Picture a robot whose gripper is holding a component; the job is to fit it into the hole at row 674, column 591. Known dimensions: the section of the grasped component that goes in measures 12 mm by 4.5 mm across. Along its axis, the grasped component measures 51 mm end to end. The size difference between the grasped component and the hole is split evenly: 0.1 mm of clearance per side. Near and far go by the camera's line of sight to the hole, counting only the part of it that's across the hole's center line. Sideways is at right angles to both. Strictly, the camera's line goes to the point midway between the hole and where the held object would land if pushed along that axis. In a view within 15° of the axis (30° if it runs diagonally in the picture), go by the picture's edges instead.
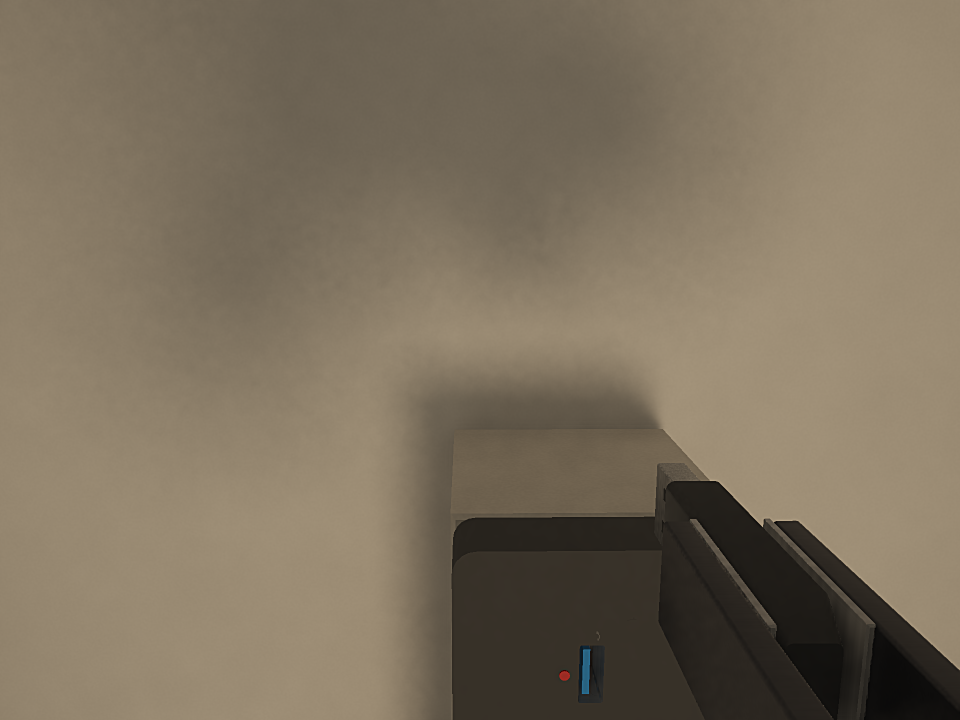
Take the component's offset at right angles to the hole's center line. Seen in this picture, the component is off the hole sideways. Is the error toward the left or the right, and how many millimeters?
Toward the right, 24.5 mm
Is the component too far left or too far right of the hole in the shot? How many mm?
Right, 24.5 mm
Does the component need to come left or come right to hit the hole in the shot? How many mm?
Left, 24.5 mm
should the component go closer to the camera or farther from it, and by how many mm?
farther from the camera, 35.2 mm
